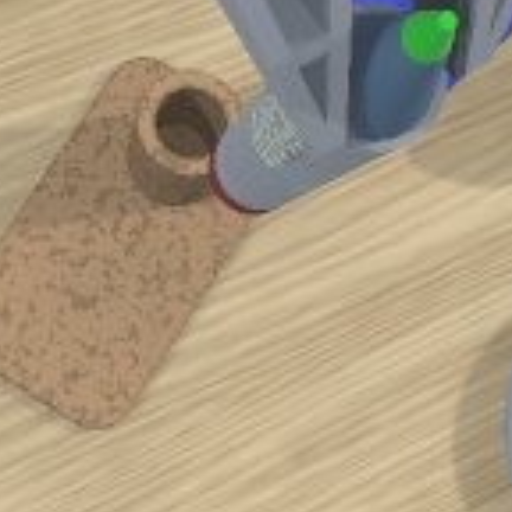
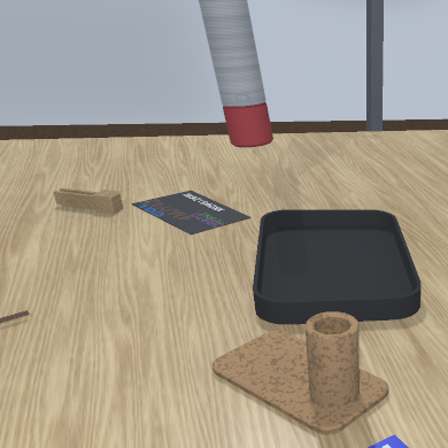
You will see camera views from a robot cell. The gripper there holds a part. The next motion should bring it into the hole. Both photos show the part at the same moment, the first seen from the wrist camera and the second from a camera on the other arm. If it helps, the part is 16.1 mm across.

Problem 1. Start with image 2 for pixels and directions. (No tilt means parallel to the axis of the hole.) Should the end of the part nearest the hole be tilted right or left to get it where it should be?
left
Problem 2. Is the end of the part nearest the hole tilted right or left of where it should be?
right
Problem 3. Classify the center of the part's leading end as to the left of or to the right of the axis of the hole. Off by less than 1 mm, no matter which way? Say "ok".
left
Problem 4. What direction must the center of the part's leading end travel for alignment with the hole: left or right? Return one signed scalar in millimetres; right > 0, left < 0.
+27.5
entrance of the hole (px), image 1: (191, 122)
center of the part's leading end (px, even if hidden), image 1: (252, 170)
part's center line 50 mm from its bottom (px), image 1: (291, 140)
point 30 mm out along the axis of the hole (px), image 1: (205, 88)
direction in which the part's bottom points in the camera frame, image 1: [-0.20, 0.00, 0.98]
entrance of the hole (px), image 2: (332, 324)
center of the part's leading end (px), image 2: (252, 143)
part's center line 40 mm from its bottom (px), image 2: (228, 27)
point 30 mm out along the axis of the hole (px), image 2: (330, 265)
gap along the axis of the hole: 81.2 mm
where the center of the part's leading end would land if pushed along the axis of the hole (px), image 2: (270, 322)
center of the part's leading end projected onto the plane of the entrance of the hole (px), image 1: (203, 242)
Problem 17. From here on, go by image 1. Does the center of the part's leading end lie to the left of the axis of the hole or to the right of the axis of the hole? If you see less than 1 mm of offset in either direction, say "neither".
right
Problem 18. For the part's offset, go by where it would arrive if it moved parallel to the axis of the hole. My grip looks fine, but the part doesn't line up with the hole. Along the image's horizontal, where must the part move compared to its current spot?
To the left of it.
